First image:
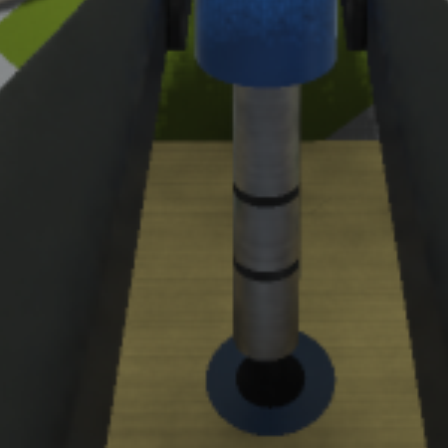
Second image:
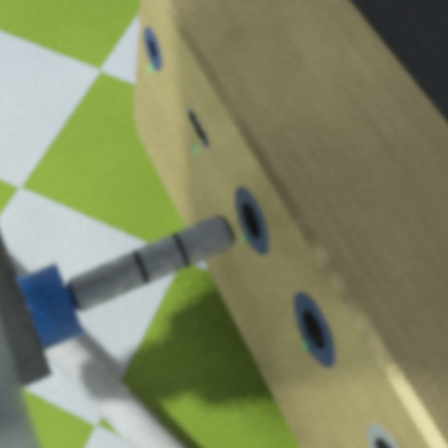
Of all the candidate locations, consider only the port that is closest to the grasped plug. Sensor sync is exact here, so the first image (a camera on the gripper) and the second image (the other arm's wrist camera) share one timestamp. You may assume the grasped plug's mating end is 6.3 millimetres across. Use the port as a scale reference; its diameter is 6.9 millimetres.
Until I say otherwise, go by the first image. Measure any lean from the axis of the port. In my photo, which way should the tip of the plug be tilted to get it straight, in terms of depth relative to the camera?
Away from the camera

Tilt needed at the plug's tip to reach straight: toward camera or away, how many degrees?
Away, 10°
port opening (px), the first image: [270, 378]
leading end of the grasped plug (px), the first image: [266, 346]
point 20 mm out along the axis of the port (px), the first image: [269, 213]
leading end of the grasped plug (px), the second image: [230, 228]
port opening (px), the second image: [251, 220]
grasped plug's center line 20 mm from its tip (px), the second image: [124, 274]
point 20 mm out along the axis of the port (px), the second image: [146, 256]
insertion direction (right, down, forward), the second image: [0.93, -0.27, 0.24]
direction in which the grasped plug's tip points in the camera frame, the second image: [0.92, -0.38, 0.10]
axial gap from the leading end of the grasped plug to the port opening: 4.4 mm
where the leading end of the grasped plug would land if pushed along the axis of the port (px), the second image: [252, 221]
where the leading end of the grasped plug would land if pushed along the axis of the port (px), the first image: [266, 382]

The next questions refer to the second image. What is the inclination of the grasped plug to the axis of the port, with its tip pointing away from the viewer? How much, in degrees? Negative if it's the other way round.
-9

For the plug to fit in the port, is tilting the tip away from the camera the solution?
Yes
